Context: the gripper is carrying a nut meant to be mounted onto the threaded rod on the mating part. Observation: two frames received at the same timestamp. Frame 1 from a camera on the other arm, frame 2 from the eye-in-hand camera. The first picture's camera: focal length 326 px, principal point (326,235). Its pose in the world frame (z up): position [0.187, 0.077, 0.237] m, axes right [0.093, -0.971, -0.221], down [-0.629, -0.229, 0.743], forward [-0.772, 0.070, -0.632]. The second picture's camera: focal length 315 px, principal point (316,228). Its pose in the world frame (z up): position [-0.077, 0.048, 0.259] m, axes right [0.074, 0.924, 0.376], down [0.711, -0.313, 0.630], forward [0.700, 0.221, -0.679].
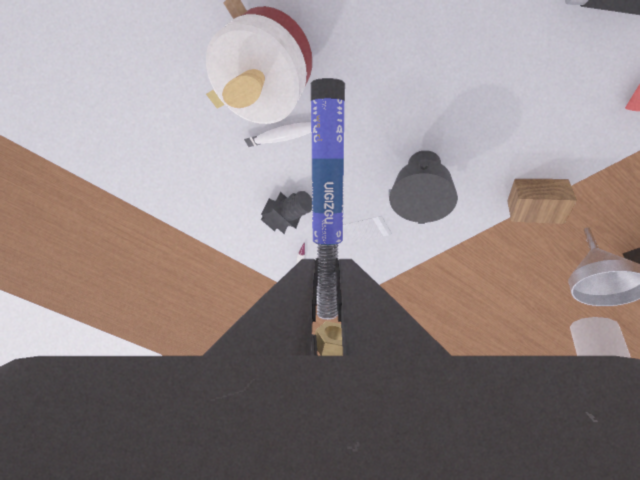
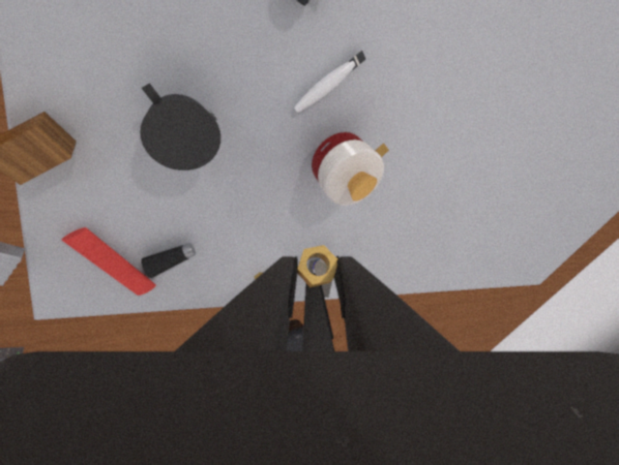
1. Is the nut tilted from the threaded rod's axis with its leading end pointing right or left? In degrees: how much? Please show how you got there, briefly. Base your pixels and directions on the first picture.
Leading end at (335,332)
10 mm back along its center line: (330,349)
If it were straight, that would be at (334,351)
The difference has a component of 4.4 px left
At about 2.06 px/mm, that's 4.4 / 2.06 = 2.1 mm
Its rear end leans asin(2.1 / 10) = 12° that way, so its leading end points right
=> Right, 12°
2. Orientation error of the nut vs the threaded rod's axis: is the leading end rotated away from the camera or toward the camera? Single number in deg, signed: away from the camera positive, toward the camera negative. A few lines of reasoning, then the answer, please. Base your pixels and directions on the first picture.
Leading end at (335,332)
10 mm back along its center line: (330,349)
If it were straight, that would be at (334,351)
The difference has a component of 1.7 px away from the camera
At about 1.17 px/mm, that's 1.7 / 1.17 = 1.5 mm
Its rear end leans asin(1.5 / 10) = 9° that way, so its leading end points toward the camera
=> -9
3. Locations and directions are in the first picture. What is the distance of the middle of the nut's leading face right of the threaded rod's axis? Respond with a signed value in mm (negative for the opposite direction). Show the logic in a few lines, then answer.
Leading end at (335,332), threaded rod at (327,314)
Gap along the axis ≈ 9.7 mm
Pushed straight on, it lands at (335,314)
Its miss has a component of 7.5 px right
Scale that way ≈ 2.13 px/mm
Offset = 7.5 / 2.13 = 3.5 mm
=> 3.5
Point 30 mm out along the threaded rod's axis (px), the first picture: (327,371)
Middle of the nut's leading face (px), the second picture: (315,268)
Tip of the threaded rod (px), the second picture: (323,268)
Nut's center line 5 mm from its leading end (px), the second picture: (317,265)
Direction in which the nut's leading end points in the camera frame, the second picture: [-0.14, 0.32, 0.94]
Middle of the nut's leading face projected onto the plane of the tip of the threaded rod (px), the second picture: (316,268)
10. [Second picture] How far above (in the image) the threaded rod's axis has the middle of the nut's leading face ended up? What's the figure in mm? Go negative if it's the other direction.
0.0
